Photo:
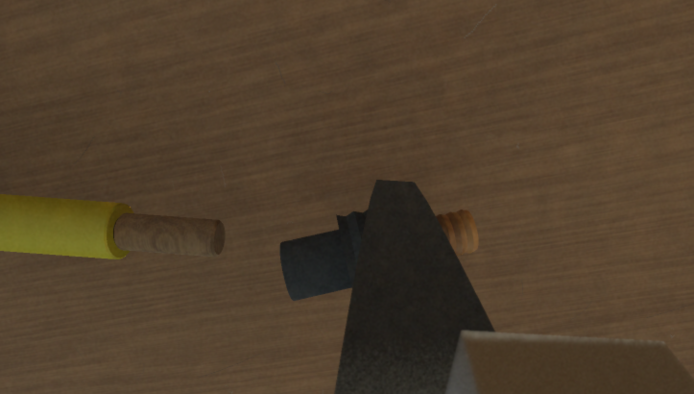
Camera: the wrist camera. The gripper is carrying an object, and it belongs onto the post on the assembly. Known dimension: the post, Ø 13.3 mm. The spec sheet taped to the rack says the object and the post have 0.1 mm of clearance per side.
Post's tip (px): [219, 238]
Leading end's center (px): [287, 271]
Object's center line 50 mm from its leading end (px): [429, 239]
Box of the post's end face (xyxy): [213, 222, 225, 254]
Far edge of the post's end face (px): [224, 239]
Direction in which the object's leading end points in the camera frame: [-0.97, 0.22, -0.06]
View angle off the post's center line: 71 degrees
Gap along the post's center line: 26.1 mm
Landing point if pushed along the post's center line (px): [210, 265]
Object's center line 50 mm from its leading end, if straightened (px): [433, 282]
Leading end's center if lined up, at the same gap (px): [292, 243]
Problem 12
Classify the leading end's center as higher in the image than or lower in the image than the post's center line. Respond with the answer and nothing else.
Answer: Lower
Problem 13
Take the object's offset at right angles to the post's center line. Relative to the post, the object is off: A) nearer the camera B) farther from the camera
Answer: A
